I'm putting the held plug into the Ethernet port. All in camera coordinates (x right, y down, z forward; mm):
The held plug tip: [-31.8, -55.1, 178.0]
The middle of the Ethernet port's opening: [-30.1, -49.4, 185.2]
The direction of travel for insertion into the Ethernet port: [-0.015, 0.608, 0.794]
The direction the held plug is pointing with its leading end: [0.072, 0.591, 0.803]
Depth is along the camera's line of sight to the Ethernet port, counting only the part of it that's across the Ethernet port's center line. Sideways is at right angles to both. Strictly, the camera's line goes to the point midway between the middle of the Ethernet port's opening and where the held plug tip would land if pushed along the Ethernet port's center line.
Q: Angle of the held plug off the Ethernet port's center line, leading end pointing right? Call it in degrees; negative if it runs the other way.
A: +5
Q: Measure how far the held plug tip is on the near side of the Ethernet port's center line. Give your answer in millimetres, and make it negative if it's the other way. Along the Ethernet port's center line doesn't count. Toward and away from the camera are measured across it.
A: -0.5
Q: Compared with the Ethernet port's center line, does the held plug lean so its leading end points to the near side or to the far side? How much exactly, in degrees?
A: 0°
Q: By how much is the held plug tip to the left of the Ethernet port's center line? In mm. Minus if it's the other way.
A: +1.8
